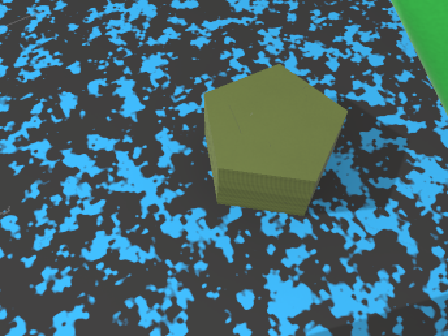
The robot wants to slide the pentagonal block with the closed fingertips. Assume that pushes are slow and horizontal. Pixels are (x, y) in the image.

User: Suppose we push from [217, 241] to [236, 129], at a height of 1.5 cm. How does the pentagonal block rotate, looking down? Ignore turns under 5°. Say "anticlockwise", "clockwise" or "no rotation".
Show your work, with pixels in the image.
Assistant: In the image, it goes mostly up.
The center of mass is at [269, 141].
The push's line passes left of the center of mass.
Pushing up, left of the center of mass, turns it clockwise.
Answer: clockwise
